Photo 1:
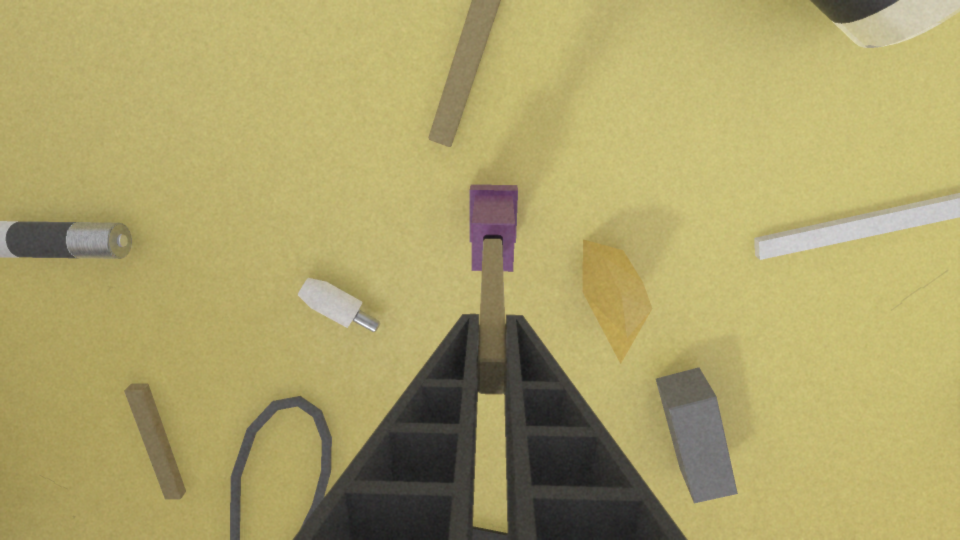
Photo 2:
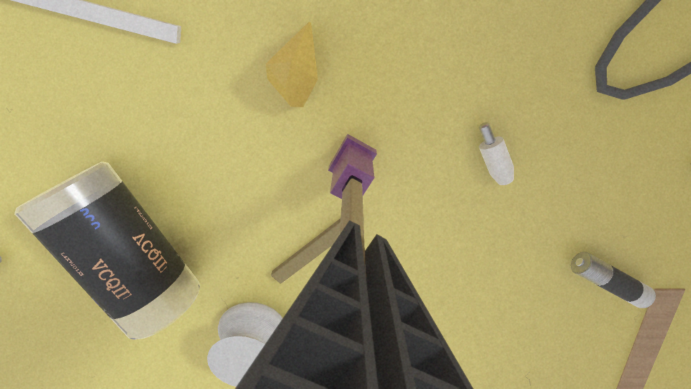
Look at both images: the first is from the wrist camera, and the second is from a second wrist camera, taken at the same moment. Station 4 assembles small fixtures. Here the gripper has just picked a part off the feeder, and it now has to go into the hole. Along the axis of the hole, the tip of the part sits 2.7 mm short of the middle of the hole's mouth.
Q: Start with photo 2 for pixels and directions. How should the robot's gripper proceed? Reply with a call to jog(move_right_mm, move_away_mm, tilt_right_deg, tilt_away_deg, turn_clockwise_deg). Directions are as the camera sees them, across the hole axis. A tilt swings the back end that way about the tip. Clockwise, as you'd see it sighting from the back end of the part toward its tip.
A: jog(-0.1, -0.1, 0, 0, 0)
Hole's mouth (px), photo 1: [492, 248]
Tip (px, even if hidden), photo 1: [492, 251]
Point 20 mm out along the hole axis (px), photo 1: [492, 274]
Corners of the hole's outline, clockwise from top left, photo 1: [482, 234], [503, 234], [502, 262], [482, 261]
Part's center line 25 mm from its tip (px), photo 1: [492, 285]
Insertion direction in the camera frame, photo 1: [0.03, -0.42, 0.91]
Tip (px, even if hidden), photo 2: [352, 188]
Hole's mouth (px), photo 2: [352, 185]
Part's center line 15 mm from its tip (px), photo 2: [351, 203]
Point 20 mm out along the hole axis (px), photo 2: [351, 205]
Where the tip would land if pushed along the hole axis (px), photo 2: [352, 186]
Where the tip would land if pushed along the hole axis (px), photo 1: [492, 248]
